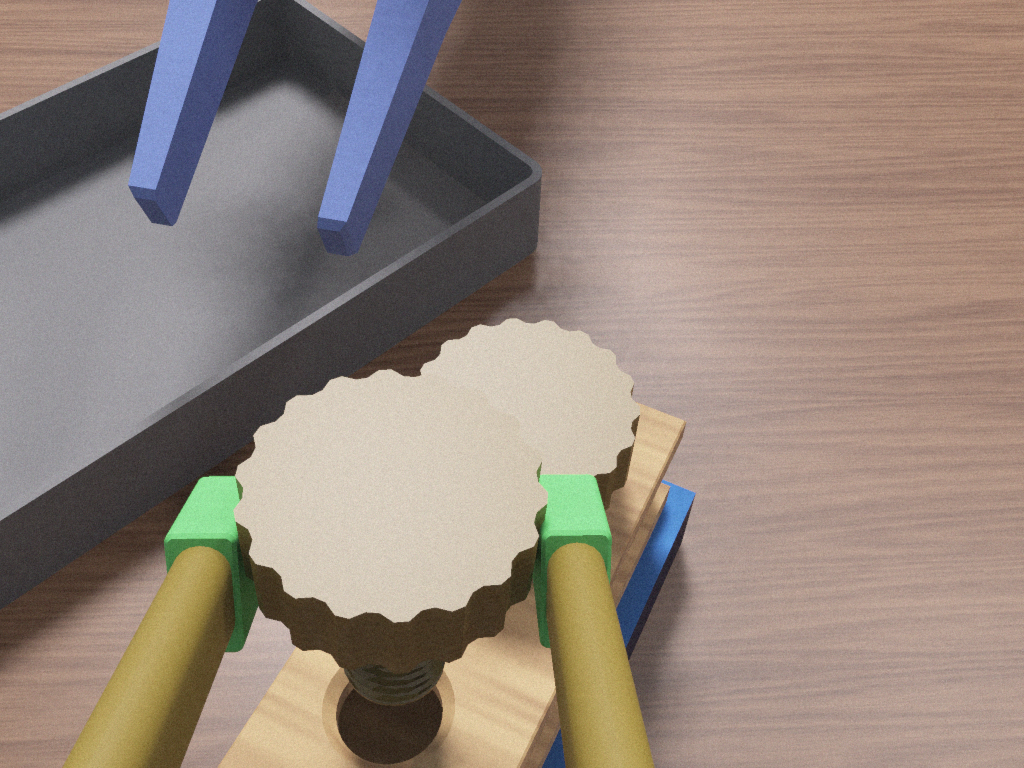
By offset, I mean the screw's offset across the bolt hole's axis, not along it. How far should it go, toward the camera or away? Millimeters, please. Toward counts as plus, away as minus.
+3.0 mm

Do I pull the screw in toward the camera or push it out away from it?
Pull it in toward the camera, 3.0 mm.

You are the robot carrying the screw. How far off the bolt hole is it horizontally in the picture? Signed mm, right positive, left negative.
+1.9 mm

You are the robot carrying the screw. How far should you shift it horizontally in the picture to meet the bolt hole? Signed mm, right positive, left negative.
-1.9 mm

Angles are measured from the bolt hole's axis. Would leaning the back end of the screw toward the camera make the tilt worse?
No

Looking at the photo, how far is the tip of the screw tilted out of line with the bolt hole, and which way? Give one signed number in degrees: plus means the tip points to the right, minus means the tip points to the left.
-3°

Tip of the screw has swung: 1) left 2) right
1

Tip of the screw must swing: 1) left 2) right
2
